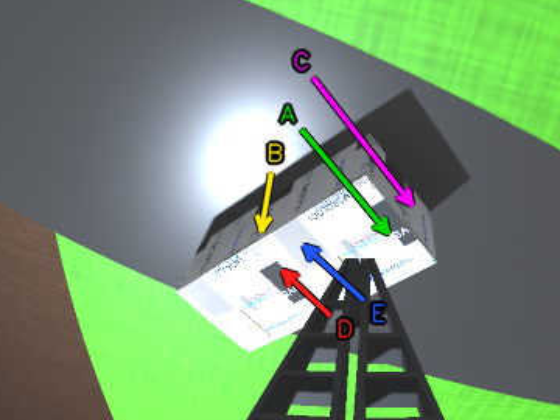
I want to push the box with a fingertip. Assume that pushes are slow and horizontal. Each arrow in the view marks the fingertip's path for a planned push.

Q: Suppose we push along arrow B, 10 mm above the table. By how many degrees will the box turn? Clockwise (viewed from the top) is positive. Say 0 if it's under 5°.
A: -9
